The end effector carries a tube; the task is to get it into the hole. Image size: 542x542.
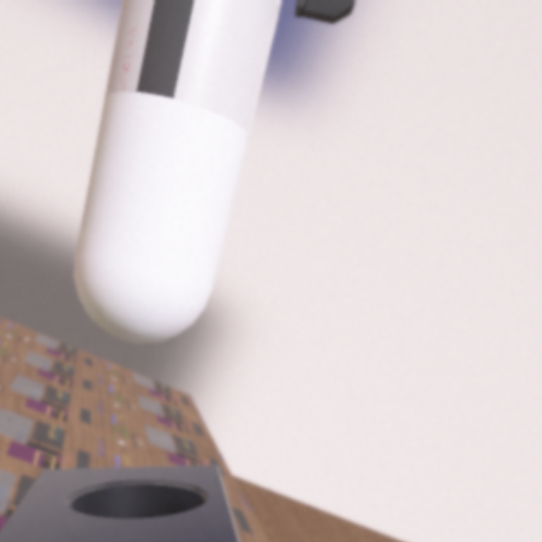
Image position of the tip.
(129, 340)
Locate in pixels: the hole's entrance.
(137, 497)
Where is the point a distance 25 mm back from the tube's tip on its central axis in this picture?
(160, 194)
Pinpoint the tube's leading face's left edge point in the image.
(116, 337)
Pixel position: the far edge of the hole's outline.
(136, 480)
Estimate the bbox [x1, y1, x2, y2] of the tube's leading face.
[116, 337, 142, 344]
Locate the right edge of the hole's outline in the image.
(204, 494)
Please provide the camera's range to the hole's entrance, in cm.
13.9 cm
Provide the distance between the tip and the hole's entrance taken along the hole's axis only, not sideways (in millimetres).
29.4
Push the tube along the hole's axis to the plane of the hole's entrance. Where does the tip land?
(135, 496)
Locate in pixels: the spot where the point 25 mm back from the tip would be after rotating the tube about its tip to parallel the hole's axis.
(123, 190)
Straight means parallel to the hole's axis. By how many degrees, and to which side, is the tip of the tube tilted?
15° to the left
